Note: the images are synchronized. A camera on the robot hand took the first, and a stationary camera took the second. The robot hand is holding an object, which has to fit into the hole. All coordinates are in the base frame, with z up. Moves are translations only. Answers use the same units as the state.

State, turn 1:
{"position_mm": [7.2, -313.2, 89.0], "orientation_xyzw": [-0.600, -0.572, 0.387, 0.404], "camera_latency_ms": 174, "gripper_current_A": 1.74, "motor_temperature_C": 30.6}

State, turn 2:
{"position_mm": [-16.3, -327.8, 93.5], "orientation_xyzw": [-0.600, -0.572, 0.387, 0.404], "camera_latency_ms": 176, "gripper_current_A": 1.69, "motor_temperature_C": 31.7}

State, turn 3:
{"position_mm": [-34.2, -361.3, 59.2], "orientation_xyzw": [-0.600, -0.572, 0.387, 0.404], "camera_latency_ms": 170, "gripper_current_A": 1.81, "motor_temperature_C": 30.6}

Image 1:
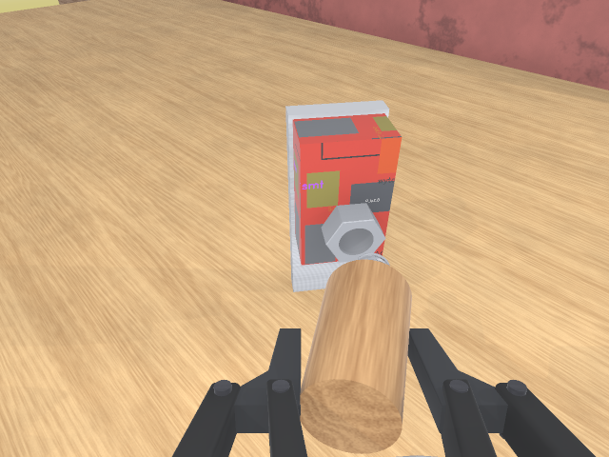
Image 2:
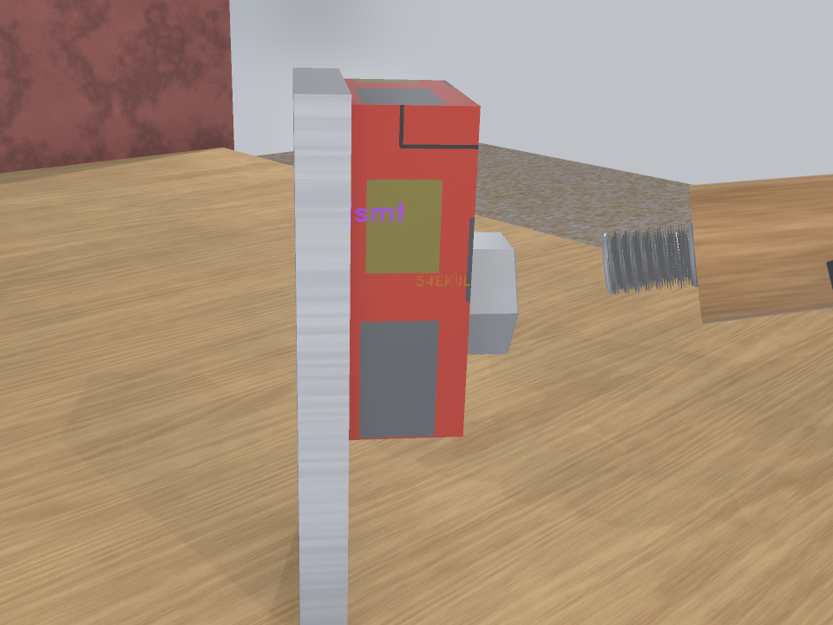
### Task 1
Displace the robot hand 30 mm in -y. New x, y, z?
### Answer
[-34.2, -391.3, 59.2]
